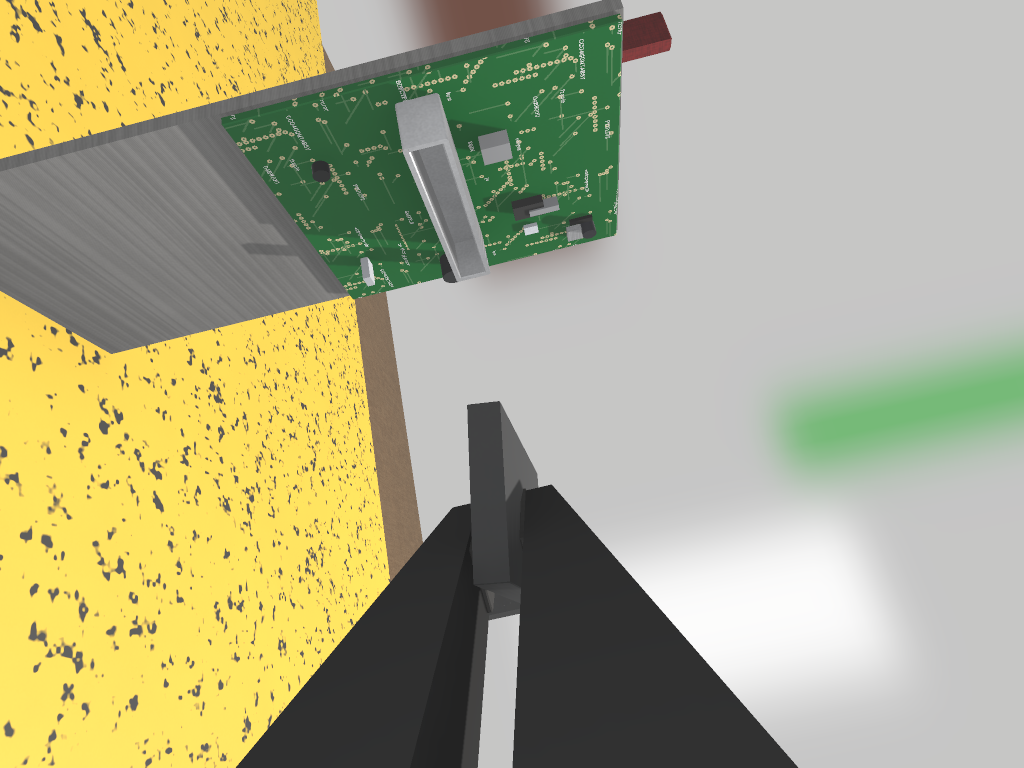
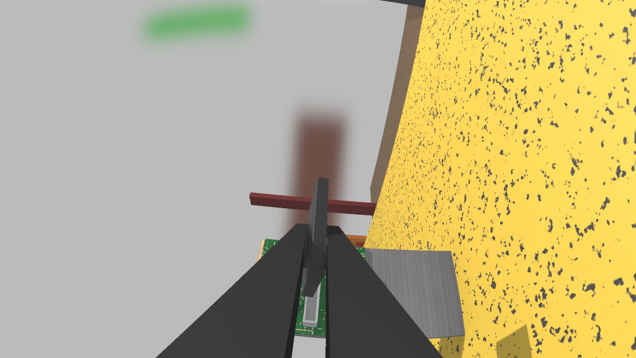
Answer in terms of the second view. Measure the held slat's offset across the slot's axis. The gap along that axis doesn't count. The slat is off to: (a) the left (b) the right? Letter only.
a
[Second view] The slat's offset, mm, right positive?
-3.4 mm
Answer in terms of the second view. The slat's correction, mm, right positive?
3.4 mm
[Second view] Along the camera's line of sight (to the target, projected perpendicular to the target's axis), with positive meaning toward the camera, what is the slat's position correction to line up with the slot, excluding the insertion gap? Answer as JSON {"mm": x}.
{"mm": -5.7}
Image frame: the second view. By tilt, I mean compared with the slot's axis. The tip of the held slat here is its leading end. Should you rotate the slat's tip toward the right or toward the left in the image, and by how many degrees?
Toward the right, 8°
